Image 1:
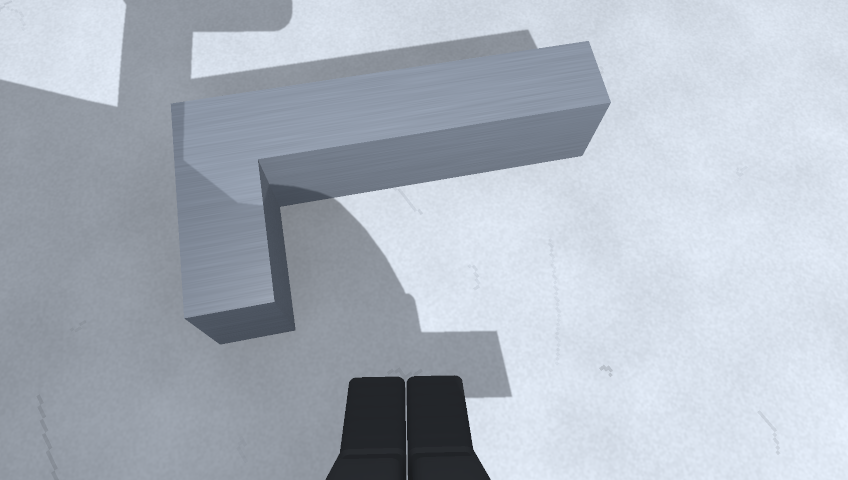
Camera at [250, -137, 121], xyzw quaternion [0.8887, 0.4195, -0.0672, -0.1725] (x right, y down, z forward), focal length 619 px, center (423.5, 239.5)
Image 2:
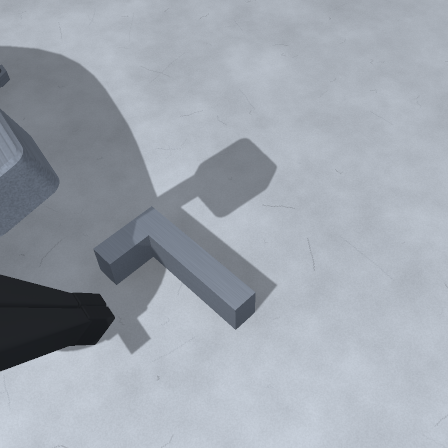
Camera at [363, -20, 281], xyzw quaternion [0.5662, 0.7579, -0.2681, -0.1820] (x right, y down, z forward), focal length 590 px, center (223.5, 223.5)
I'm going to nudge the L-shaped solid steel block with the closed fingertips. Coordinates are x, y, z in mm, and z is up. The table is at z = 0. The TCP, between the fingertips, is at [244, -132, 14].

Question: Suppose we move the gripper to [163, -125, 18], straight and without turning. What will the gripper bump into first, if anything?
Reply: The L-shaped solid steel block

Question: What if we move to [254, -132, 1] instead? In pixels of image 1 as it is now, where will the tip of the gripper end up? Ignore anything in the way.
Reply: [443, 479]
